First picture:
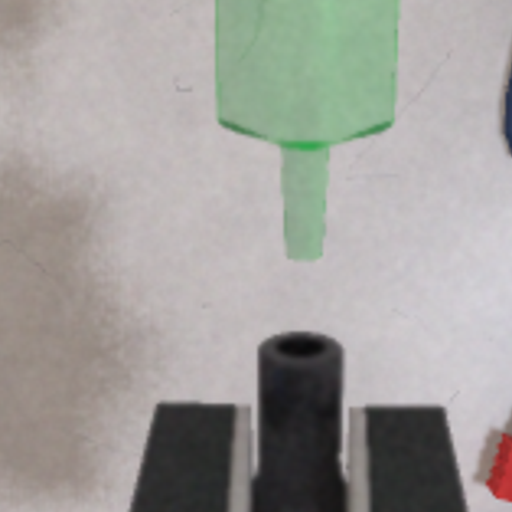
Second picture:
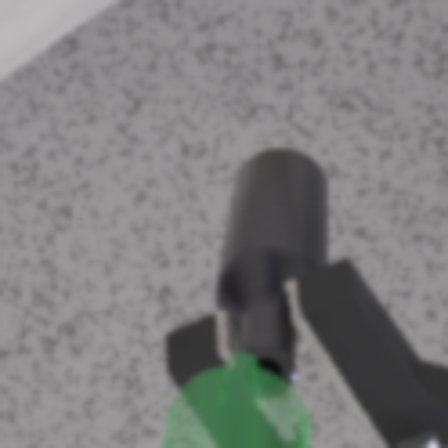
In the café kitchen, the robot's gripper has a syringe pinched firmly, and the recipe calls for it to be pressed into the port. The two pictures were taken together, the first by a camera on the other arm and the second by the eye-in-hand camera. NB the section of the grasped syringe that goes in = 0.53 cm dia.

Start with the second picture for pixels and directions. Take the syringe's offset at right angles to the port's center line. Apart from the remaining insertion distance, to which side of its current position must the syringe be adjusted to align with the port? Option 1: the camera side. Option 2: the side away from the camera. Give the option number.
2

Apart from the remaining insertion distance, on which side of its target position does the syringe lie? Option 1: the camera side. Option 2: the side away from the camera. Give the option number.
1

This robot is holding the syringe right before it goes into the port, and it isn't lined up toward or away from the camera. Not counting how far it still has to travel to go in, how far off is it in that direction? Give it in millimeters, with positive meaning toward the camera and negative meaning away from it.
+5.9 mm

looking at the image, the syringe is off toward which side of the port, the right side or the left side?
the left side
